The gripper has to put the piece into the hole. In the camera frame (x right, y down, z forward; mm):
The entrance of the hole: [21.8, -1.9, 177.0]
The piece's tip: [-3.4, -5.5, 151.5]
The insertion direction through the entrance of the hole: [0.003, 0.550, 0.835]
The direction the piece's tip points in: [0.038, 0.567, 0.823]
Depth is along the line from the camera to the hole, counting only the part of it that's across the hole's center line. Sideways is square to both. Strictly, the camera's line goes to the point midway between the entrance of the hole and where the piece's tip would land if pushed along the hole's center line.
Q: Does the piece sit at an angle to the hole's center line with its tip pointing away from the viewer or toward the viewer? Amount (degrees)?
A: 1 deg toward
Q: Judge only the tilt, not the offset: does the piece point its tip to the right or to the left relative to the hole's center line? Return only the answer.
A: right
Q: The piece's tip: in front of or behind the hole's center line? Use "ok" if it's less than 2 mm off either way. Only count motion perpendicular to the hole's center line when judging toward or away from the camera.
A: in front
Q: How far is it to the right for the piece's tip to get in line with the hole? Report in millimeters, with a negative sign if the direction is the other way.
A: +24.0
